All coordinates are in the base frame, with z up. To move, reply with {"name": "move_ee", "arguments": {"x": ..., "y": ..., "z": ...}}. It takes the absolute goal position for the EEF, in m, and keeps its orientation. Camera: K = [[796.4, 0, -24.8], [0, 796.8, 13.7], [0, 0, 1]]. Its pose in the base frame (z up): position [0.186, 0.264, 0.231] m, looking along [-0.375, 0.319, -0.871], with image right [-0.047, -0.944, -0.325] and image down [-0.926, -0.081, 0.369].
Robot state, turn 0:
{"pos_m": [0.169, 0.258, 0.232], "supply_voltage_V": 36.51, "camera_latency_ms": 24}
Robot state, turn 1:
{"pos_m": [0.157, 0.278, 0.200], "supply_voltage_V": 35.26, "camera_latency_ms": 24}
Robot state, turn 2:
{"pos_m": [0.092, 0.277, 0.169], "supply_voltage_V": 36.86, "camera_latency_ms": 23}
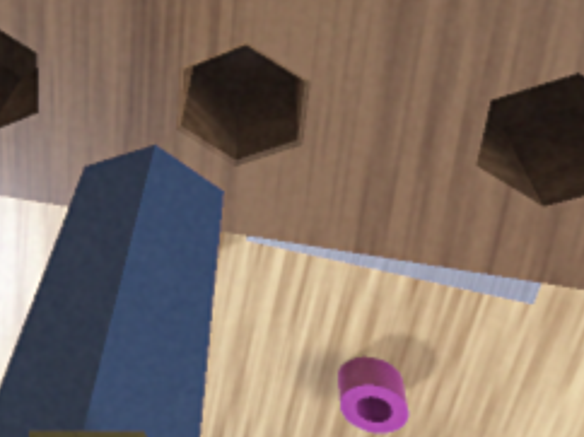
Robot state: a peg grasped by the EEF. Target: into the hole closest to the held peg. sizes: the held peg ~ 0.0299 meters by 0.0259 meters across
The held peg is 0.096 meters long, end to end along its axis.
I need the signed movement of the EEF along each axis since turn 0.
[-0.077, 0.019, -0.063]
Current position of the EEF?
[0.092, 0.277, 0.169]
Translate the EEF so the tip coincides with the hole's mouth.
{"name": "move_ee", "arguments": {"x": 0.093, "y": 0.262, "z": 0.125}}
